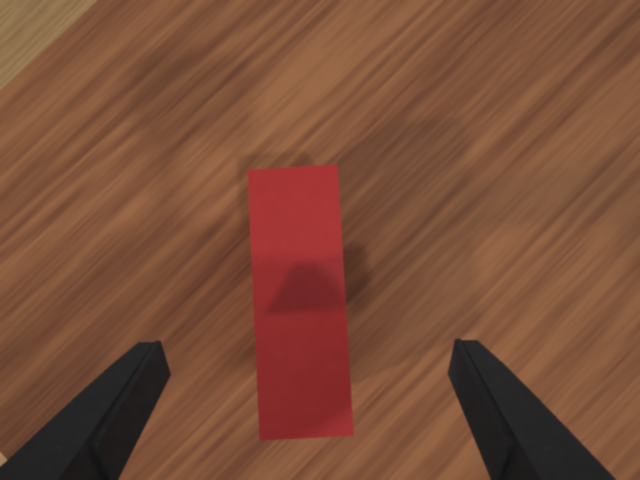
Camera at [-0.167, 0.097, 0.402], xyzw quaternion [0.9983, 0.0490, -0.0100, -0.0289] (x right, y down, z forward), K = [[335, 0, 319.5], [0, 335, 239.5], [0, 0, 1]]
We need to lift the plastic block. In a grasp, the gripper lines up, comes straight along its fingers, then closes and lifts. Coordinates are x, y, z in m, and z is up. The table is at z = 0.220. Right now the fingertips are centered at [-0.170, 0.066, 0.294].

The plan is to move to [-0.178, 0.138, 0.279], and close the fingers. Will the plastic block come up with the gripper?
No.
